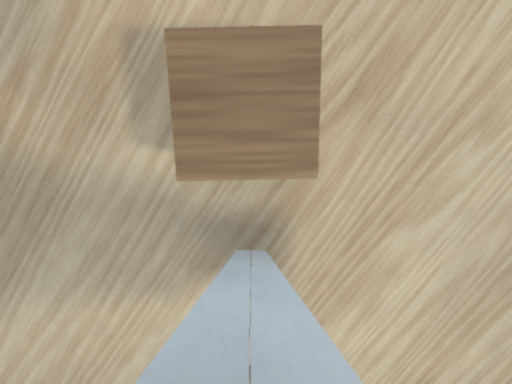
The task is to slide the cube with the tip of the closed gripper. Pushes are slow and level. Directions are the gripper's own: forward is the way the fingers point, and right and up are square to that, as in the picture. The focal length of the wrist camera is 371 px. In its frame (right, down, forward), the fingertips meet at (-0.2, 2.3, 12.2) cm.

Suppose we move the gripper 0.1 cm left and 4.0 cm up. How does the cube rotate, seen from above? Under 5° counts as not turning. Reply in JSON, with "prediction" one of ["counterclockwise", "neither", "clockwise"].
{"prediction": "neither"}
